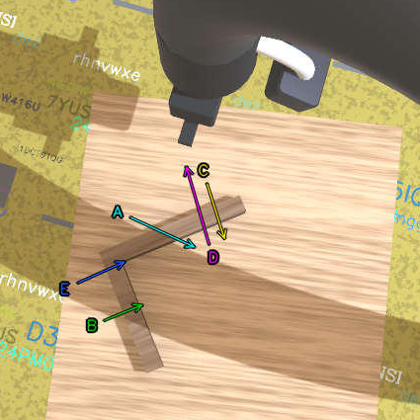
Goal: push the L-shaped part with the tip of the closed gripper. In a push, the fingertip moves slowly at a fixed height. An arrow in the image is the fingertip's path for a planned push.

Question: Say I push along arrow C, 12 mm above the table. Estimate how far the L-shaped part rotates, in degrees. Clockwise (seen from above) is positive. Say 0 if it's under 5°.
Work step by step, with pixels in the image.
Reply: The push goes from [206, 183] to [224, 238].
In the image, it goes mostly down.
The center of mass is at [157, 268].
The push's line passes right of the center of mass.
Pushing down, right of the center of mass, turns it clockwise.
Answer: 21
